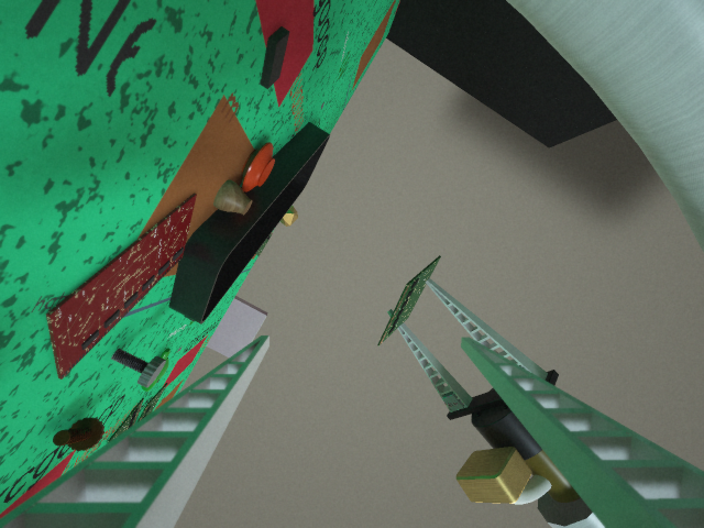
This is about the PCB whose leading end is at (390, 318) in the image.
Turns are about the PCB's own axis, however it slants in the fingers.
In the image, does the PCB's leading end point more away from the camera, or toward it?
toward

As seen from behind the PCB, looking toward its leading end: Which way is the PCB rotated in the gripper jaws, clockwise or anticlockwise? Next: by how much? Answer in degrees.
clockwise, 16 degrees

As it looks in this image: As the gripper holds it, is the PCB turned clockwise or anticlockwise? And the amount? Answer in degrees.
anticlockwise, 16 degrees

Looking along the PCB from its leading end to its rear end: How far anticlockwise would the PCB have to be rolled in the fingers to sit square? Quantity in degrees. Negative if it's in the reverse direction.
-16
